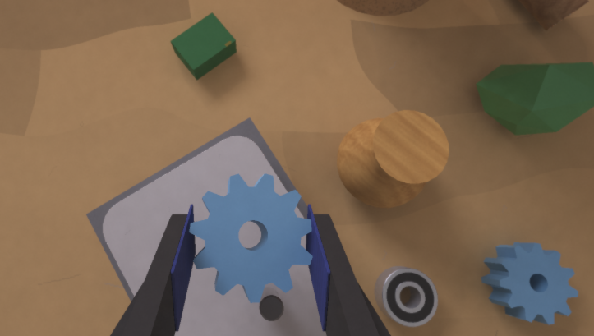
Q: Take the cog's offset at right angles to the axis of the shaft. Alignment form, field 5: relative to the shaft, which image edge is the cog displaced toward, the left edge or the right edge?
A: Left edge
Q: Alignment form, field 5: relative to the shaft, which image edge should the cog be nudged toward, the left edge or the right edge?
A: Right edge
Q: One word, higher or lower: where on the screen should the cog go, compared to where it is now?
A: lower
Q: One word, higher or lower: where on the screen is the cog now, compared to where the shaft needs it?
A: higher
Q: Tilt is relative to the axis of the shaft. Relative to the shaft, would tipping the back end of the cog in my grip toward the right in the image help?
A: No
